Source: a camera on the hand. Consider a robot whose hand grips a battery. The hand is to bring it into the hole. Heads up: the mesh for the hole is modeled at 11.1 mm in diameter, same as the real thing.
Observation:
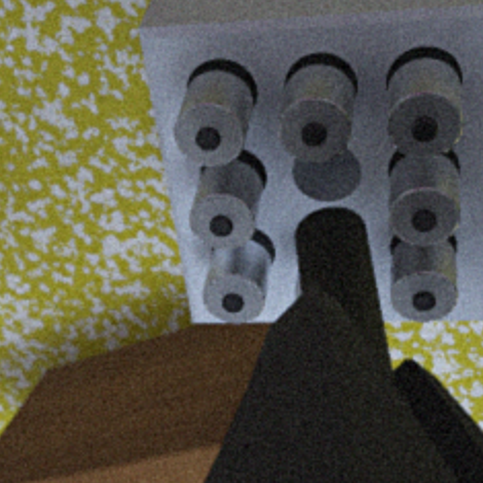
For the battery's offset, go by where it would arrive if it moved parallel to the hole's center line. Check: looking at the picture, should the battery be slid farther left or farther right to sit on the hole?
Farther left

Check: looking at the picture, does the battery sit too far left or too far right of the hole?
Too far right

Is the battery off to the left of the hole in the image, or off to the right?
It's off to the right.

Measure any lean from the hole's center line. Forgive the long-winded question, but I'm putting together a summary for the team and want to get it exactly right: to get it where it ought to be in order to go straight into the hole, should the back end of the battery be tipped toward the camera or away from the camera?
Toward

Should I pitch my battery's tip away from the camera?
Yes.

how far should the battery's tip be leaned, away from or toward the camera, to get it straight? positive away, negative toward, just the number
+7°

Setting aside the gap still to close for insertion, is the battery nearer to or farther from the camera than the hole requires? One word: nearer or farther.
nearer

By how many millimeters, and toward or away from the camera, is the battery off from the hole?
2 mm toward the camera.

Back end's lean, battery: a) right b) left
a

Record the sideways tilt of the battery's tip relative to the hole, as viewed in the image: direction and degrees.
Left, 10°
